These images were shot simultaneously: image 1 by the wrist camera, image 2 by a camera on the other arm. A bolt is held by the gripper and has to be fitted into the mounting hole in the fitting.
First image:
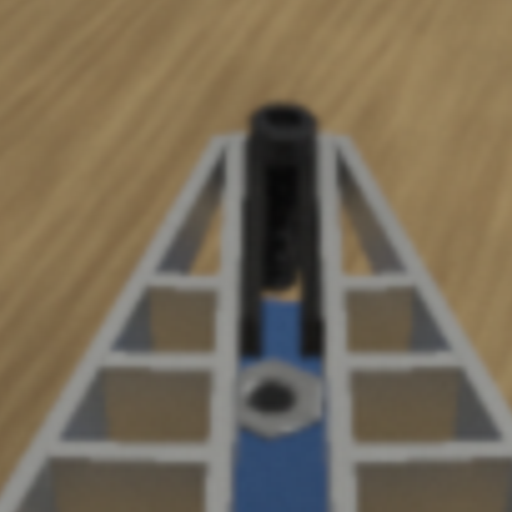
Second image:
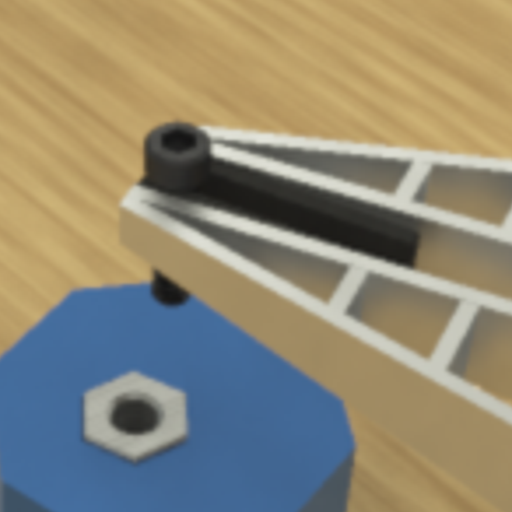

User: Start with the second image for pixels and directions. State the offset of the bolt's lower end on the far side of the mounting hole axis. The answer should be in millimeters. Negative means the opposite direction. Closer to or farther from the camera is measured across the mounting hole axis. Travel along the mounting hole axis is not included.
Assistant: -1

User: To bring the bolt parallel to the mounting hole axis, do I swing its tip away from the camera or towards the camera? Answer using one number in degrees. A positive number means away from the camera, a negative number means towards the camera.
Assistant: 1

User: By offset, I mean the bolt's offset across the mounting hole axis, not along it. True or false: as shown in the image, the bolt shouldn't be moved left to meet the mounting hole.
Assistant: False

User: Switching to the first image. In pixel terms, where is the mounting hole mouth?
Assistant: (271, 394)

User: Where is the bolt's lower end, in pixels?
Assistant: (276, 281)

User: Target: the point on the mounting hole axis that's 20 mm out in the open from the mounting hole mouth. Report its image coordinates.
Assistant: (273, 283)

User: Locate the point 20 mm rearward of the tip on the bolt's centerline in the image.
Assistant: (282, 147)

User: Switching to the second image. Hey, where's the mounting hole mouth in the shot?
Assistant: (135, 413)

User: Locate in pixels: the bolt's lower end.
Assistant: (171, 293)

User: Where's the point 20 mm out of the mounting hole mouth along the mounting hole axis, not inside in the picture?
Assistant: (138, 305)

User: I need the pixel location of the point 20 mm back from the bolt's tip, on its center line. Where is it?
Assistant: (177, 167)

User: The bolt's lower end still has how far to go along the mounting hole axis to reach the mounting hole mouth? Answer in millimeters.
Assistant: 24 mm

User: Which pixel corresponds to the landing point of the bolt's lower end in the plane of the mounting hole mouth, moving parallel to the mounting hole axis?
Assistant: (164, 423)

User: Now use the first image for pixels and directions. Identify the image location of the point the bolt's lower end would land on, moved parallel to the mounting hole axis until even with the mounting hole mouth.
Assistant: (273, 416)
